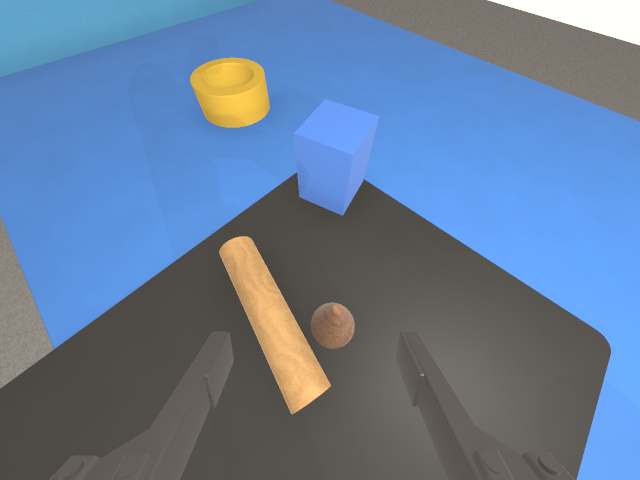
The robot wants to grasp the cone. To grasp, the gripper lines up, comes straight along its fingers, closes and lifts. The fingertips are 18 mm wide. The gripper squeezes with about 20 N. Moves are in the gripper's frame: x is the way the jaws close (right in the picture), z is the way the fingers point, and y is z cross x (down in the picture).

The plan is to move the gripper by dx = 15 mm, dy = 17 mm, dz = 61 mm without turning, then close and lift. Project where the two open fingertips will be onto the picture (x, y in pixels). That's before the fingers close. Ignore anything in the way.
(282, 301) and (388, 301)

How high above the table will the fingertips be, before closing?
57 mm

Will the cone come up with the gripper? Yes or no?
Yes

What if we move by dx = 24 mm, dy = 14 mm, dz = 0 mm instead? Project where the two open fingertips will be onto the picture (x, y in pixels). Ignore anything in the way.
(283, 367) and (440, 367)

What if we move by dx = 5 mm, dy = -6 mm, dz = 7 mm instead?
(245, 325) and (403, 325)
